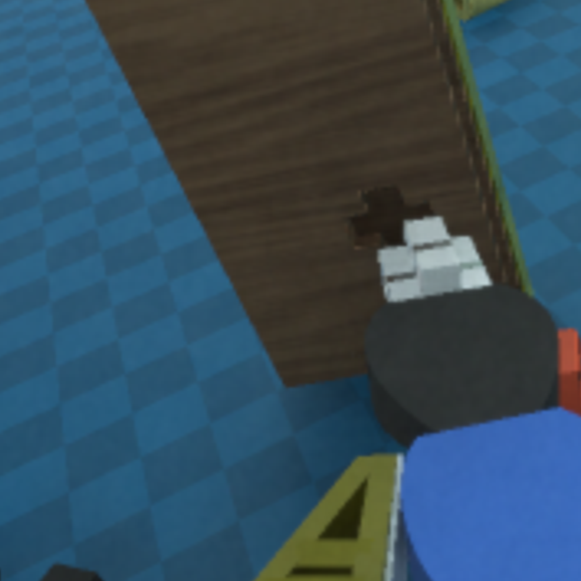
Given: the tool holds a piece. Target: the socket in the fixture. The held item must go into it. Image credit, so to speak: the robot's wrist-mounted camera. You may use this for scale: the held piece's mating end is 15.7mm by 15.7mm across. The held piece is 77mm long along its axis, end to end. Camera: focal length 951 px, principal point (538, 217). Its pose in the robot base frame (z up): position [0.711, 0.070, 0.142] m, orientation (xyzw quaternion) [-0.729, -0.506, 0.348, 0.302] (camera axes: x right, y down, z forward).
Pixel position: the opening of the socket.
(391, 225)

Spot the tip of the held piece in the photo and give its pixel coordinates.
(425, 257)

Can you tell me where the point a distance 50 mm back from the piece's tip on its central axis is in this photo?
(494, 447)

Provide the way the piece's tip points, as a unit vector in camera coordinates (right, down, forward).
[-0.28, -0.45, 0.85]

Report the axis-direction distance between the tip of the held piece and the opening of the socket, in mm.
12.6 mm

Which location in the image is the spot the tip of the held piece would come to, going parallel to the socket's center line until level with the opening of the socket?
(429, 215)

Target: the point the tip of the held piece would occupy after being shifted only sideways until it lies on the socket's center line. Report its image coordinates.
(385, 268)

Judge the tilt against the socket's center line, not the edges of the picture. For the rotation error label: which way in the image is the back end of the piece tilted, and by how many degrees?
Right, 12.7°

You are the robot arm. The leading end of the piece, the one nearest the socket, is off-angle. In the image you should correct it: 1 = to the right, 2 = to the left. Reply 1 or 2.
1

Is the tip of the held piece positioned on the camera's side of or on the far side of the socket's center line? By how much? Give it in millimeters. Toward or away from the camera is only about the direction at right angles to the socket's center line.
Camera's side, 3.6 mm

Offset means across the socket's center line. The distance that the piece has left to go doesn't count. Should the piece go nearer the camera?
No

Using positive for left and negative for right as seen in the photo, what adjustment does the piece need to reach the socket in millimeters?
+6.6 mm

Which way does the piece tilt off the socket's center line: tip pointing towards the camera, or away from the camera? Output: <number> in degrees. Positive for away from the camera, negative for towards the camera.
10.2

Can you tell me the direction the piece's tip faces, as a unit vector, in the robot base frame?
[-1.00, -0.05, -0.08]

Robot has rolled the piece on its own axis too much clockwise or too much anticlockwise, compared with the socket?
clockwise

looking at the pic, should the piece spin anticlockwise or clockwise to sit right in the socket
anticlockwise

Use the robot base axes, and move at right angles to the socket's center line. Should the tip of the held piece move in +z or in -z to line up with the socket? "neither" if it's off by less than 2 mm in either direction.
neither

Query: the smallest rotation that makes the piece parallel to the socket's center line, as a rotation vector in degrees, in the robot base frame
[1, 4, -16]

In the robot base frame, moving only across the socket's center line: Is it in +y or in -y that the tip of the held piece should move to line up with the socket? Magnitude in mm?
-y, 7.3 mm
